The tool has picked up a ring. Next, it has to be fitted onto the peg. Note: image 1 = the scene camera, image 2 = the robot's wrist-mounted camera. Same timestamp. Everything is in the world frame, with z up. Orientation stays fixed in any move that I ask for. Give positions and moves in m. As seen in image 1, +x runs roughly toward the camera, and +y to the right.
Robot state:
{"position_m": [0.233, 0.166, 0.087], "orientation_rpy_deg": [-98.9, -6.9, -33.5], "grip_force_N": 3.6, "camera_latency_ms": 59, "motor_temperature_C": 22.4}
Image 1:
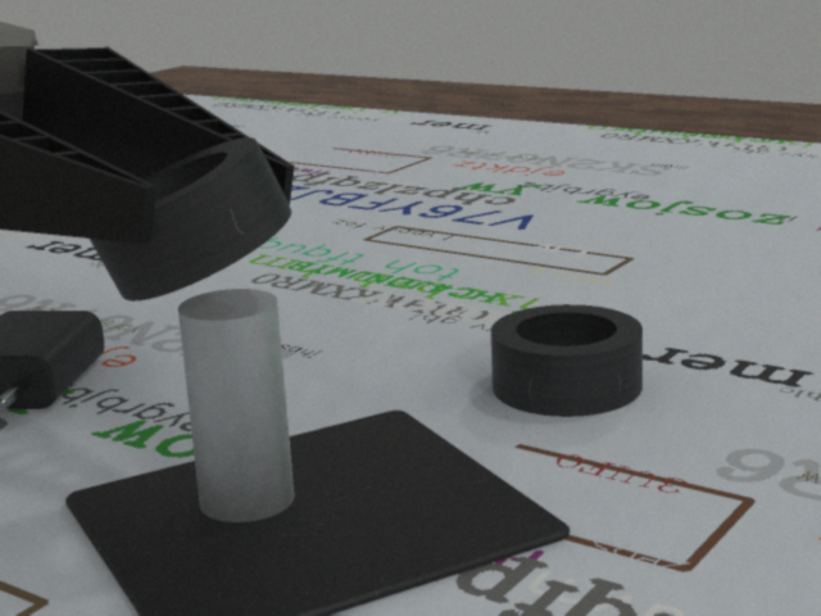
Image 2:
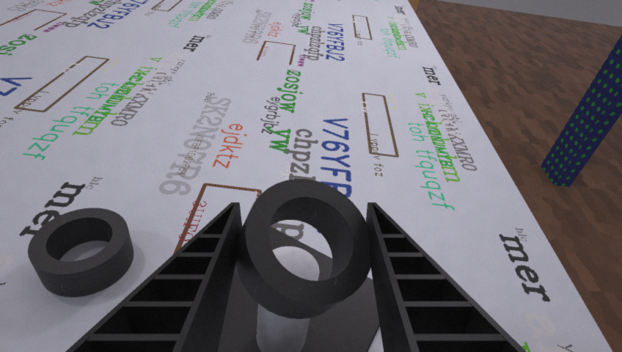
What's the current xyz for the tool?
[0.233, 0.166, 0.087]
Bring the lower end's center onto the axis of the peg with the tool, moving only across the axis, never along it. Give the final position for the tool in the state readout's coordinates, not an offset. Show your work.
Now at [0.233, 0.166, 0.087]
Move by [0.001, 0.004, 0.000]
x: 0.233 + 0.001 = 0.234
y: 0.166 + 0.004 = 0.170
z: 0.087 + 0.000 = 0.087
=> [0.234, 0.170, 0.087]
